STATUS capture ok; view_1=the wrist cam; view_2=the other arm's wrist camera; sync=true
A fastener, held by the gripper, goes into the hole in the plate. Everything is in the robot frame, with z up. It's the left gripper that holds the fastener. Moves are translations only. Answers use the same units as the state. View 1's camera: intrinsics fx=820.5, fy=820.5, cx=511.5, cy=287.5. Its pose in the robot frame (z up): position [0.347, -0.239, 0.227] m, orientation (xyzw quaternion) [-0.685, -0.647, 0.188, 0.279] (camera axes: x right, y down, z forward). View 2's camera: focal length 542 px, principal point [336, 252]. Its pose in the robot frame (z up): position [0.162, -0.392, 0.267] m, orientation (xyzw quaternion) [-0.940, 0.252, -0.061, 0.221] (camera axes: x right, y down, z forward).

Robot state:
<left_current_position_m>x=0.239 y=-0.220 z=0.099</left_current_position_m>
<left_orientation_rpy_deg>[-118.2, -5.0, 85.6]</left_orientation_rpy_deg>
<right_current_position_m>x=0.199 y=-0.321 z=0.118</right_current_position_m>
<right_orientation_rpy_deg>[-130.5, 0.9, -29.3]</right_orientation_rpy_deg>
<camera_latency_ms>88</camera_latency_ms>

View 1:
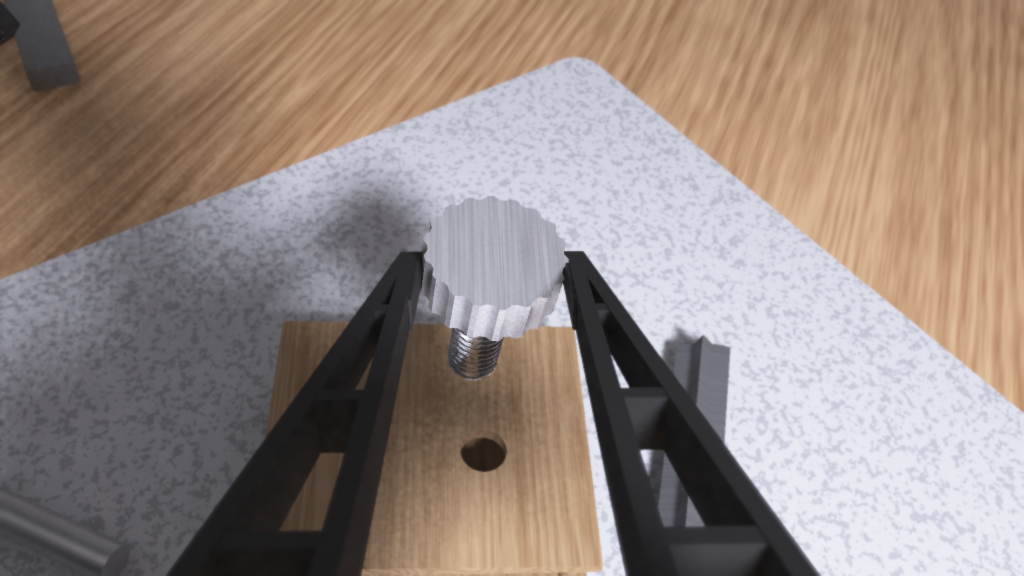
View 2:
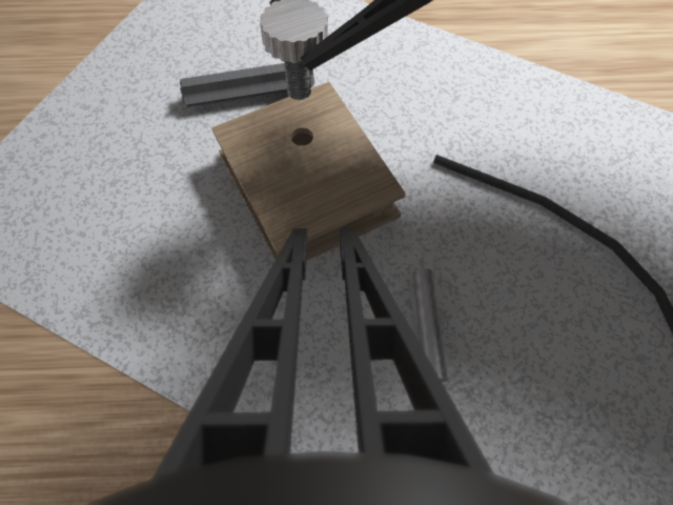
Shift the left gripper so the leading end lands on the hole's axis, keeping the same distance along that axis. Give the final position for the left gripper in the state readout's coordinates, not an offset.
x=0.241 y=-0.214 z=0.099
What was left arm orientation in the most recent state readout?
[-118.2, -5.0, 85.6]
